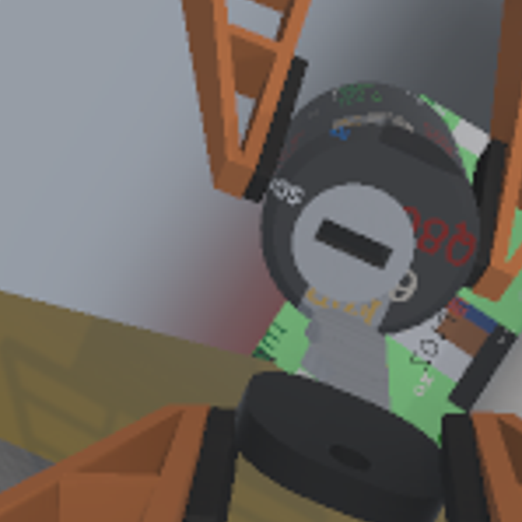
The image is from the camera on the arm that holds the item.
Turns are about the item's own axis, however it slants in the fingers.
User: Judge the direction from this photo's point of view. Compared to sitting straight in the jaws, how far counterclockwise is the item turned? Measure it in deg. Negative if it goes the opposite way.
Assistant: -22

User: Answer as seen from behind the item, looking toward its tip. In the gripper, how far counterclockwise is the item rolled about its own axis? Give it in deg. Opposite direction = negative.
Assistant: -22
